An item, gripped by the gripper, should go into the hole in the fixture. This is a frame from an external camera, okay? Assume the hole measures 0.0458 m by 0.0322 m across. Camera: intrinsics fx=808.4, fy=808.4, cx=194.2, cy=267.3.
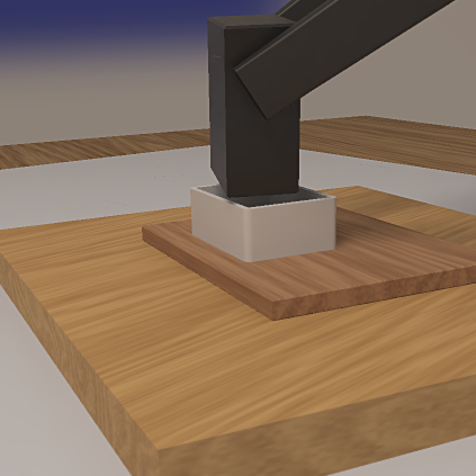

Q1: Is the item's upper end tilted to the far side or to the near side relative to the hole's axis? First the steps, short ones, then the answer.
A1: If it were straight, the item would be seen about 80° from end-on
It's seen about 74° from end-on
Its upper end leans 80 - 74 = 6° to the near side, so its bottom points to the far side
Answer: near side
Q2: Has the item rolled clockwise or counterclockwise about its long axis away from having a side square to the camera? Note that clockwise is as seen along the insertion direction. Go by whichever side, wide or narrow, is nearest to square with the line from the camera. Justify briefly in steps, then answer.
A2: Across its bottom, its midline runs from [220, 183] to [283, 179]
Square to the camera, that would run from [220, 181] to [284, 180]
So it's rolled about 11° counterclockwise
Answer: counterclockwise
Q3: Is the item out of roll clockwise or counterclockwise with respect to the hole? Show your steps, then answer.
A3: Across its bottom, its midline runs from [220, 183] to [283, 179]
Matched to the hole, that would run from [223, 185] to [280, 177]
So it's rolled about 16° clockwise
Answer: clockwise
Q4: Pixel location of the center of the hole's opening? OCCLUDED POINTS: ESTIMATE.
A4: [259, 192]
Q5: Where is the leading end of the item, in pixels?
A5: [252, 181]
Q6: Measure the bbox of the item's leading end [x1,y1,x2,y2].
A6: [213, 166, 295, 197]
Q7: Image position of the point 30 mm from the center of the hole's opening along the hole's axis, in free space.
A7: [258, 110]
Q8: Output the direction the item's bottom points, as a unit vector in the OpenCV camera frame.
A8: [0.03, 0.93, 0.37]
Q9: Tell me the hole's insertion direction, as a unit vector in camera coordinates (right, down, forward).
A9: [0.04, 0.96, 0.27]
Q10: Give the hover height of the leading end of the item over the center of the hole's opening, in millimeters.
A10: 4.4 mm
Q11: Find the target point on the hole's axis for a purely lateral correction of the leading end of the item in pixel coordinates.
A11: [259, 180]
